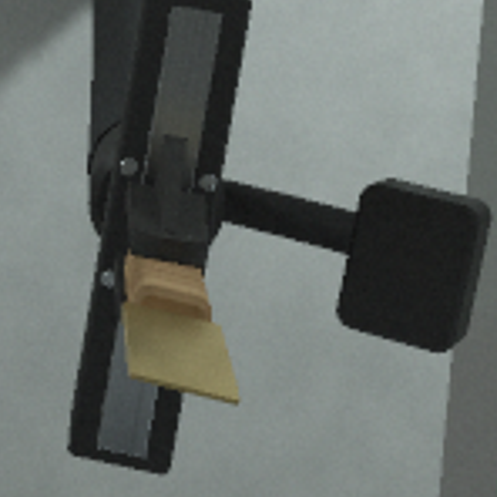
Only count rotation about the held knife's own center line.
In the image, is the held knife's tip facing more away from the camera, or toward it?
Toward

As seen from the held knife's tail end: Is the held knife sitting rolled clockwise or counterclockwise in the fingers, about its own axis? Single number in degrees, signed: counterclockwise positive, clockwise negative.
+3

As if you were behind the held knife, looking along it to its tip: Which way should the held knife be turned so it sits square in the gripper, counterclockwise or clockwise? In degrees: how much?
Clockwise, 3 deg

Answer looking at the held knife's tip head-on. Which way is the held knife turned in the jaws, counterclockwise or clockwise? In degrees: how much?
Clockwise, 3 deg
